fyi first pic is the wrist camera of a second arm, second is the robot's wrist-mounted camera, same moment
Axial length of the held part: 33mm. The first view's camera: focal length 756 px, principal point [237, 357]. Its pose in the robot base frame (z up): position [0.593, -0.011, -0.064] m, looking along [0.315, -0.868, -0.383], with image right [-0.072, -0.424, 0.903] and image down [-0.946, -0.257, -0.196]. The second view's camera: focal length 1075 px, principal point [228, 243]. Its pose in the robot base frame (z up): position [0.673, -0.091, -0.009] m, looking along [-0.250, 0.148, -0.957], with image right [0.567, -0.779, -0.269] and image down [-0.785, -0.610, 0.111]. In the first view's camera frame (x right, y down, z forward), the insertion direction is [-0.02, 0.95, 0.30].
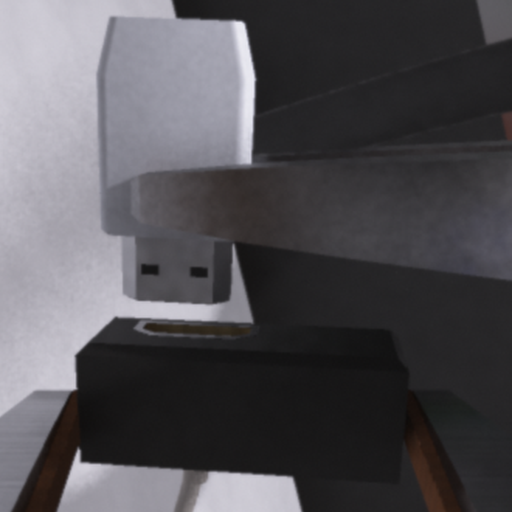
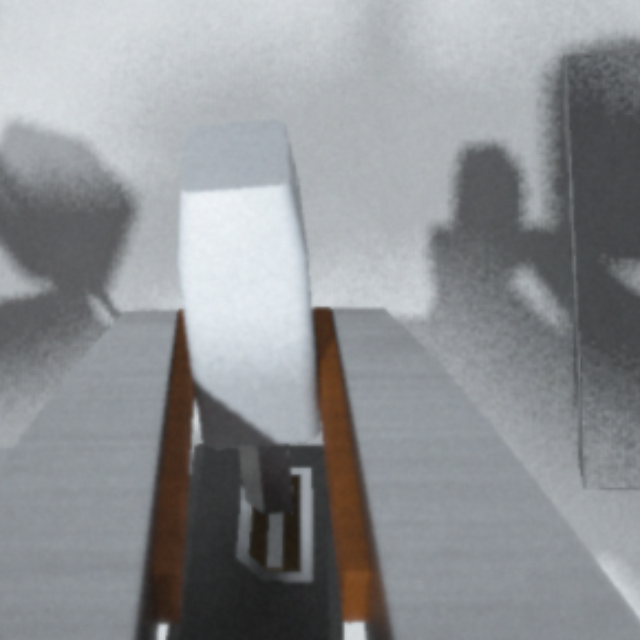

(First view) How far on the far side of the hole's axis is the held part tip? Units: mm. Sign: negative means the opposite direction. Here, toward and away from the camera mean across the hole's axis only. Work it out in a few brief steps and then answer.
The first view: leading end at [176, 297], hole at [195, 330]
The second view: leading end at [267, 467], hole at [275, 520]
Let g be the gap along the axis, d the offset away from the first view's camera, and s the offset to the right in the first view
s ≈ -2.5 mm
In the first view it looks 4.2 mm out along the axis: 0.96 g + 0.27 d = 4.2
In the second view it looks -0.8 mm across the axis (right is positive): 0.99 d + 0.15 s = -0.8
Solving: g = 4.5 mm, d = -0.4 mm
So: -0.4
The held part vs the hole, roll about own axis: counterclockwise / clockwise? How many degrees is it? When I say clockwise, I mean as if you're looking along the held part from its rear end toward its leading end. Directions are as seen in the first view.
counterclockwise, 3°
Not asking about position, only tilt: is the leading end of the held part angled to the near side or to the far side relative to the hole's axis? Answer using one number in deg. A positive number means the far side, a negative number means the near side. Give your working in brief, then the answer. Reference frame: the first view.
Leading end at [176, 297]
30 mm back along its center line: [178, 50]
If it were straight, that would be at [174, 50]
The difference has a component of 1.7 px to the near side
At about 0.7 px/mm, that's 1.7 / 0.7 = 2.4 mm
Its rear end leans asin(2.4 / 30) = 5° that way, so its leading end points to the far side
So: +5
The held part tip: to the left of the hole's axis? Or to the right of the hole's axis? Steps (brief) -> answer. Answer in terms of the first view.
Leading end at [176, 297], hole at [195, 330]
Gap along the axis ≈ 4.5 mm
Pushed straight in, it lands at [176, 331]
Its miss has a component of 19.2 px left
Scale that way ≈ 7.55 px/mm
Offset = 19.2 / 7.55 = 2.5 mm
So: left
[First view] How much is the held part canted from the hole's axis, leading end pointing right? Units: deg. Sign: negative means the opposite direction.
-1
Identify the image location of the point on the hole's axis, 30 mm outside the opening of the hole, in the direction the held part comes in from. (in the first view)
[196, 91]
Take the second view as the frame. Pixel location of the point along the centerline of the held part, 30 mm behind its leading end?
[239, 188]
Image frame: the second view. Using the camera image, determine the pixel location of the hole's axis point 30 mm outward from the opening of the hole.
[275, 242]
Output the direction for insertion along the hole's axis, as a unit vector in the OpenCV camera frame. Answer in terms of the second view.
[0.02, 0.90, 0.43]
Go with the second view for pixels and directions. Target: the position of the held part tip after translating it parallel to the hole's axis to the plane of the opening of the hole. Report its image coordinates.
[267, 503]
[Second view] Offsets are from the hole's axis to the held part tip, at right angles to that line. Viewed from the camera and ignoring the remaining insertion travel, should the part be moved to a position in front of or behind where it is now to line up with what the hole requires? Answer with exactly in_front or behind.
in_front
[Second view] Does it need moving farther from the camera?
No.
